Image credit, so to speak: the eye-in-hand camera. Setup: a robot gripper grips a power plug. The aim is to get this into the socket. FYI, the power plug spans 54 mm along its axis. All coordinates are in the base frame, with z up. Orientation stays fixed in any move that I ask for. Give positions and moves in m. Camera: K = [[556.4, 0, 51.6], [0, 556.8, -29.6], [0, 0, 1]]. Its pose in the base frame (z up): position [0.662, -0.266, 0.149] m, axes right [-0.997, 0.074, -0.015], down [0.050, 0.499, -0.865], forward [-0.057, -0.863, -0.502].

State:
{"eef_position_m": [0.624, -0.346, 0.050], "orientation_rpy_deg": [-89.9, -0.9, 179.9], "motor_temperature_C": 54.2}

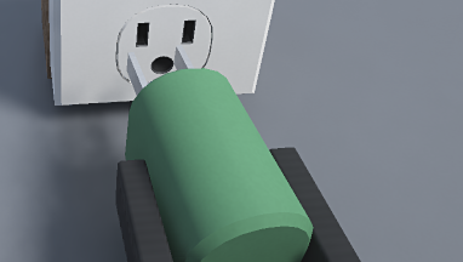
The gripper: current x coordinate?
0.624
